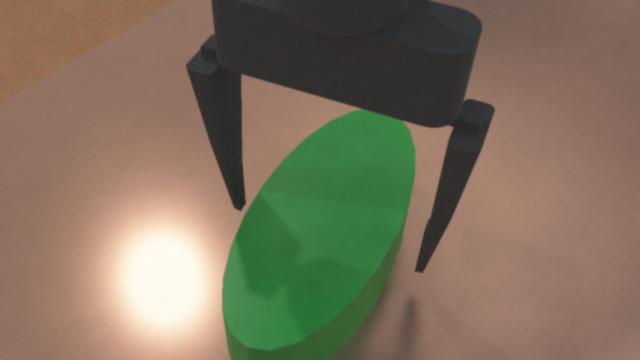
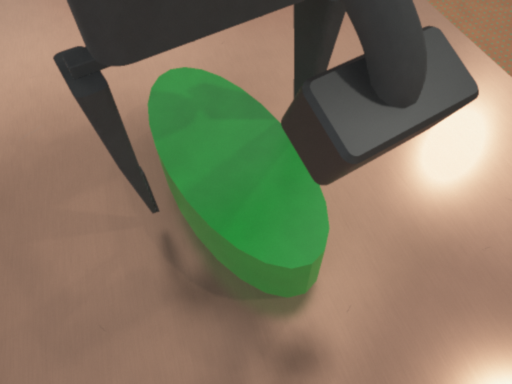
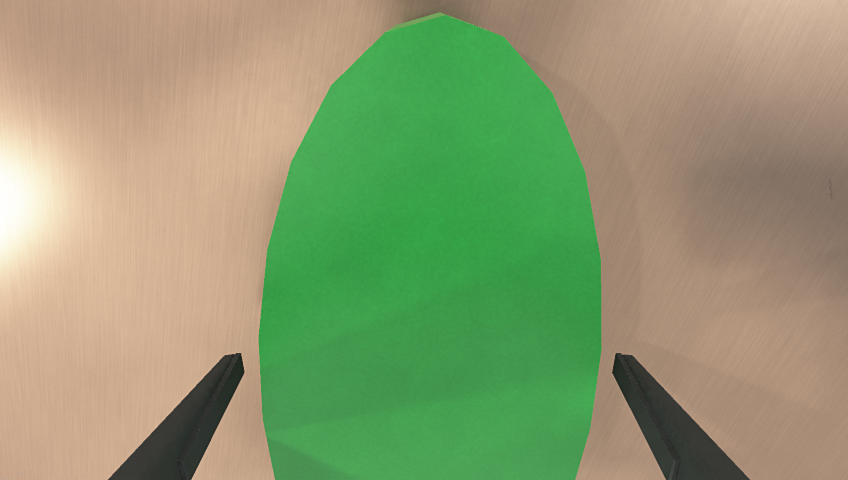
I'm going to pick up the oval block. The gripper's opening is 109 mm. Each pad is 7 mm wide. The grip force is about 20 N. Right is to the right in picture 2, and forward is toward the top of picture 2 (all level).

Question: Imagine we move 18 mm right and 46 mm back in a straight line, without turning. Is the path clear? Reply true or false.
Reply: true
